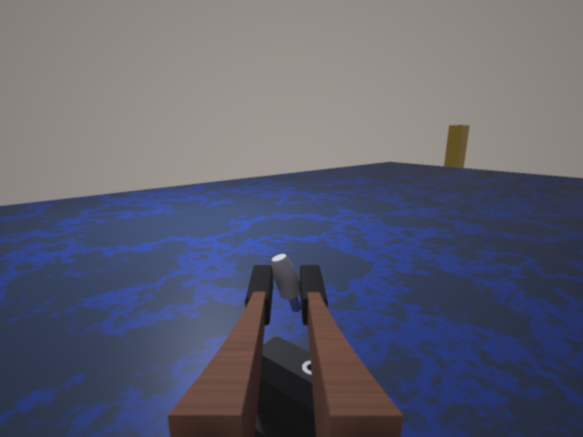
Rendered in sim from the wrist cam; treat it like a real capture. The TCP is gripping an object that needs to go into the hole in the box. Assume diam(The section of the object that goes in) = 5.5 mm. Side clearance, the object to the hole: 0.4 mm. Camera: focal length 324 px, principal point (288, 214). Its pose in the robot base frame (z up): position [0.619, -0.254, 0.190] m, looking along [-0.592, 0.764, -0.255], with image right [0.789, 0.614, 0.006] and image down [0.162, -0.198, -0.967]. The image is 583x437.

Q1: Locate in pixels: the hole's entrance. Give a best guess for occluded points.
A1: (312, 367)

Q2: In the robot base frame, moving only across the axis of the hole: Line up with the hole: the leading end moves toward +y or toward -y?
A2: +y

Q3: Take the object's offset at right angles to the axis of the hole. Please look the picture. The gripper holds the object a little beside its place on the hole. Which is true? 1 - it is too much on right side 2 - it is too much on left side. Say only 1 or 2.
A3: 2

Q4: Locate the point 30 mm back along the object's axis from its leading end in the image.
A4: (280, 262)

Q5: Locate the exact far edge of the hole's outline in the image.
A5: (311, 363)

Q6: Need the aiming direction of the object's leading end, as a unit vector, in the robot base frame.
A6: [0.24, 0.19, -0.95]

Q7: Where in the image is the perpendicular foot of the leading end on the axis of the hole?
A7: (313, 310)

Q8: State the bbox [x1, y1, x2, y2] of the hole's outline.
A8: [306, 363, 317, 371]

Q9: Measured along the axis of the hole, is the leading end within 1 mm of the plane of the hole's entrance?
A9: No

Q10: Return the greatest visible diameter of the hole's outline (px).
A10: 11 px

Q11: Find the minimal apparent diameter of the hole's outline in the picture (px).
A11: 7 px

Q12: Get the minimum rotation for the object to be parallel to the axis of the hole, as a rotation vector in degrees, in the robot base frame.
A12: [-11, 14, 0]

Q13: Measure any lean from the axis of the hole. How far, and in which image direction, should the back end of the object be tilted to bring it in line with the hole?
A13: 18° to the right

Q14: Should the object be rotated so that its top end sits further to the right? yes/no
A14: yes

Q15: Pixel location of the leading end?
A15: (297, 310)

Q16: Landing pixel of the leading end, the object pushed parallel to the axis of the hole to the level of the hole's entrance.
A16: (296, 367)

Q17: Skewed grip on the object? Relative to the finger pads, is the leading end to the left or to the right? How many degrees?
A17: Right, 18°
